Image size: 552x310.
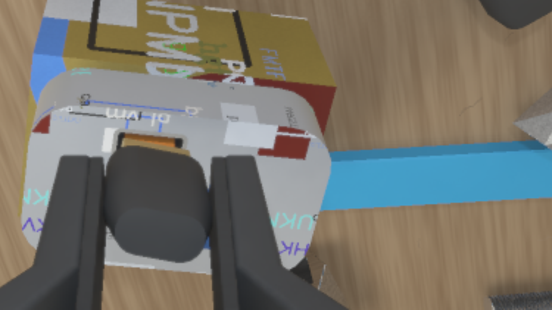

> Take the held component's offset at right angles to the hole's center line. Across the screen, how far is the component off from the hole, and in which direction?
0.9 mm to the right

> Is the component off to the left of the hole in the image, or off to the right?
It's off to the right.

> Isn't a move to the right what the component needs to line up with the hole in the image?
No

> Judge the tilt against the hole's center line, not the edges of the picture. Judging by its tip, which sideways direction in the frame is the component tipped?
Left

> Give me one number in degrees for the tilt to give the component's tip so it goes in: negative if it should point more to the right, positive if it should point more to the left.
-2°

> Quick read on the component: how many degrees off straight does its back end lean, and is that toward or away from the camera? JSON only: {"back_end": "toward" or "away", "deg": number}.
{"back_end": "toward", "deg": 15}

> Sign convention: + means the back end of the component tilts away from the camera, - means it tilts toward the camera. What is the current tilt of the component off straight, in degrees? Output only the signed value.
-15

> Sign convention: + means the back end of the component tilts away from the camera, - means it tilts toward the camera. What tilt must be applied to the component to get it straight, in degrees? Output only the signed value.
+15

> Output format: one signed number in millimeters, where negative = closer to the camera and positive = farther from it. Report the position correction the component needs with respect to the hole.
6.3

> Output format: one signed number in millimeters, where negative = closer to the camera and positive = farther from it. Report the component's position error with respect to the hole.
-6.3

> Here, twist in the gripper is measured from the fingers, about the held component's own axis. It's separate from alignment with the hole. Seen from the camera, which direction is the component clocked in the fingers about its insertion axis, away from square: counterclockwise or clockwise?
clockwise

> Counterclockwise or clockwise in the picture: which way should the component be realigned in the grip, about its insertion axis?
counterclockwise

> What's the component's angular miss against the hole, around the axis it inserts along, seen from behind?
5 degrees clockwise

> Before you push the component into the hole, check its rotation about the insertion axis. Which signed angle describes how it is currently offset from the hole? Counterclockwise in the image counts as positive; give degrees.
-5°
